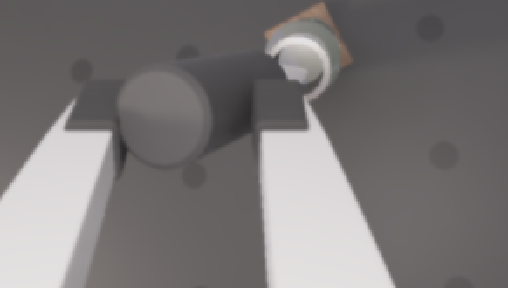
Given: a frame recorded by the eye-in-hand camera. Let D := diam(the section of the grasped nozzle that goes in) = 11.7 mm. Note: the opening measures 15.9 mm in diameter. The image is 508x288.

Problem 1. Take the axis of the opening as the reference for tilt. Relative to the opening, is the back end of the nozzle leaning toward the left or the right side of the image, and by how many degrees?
Toward the left side, 13 degrees
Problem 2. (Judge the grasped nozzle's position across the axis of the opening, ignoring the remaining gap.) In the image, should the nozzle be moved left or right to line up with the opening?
Left
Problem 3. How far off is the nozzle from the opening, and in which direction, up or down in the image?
2.0 mm up
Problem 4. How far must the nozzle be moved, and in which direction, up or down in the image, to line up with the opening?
2.0 mm down
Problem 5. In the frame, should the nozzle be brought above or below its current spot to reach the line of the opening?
Below
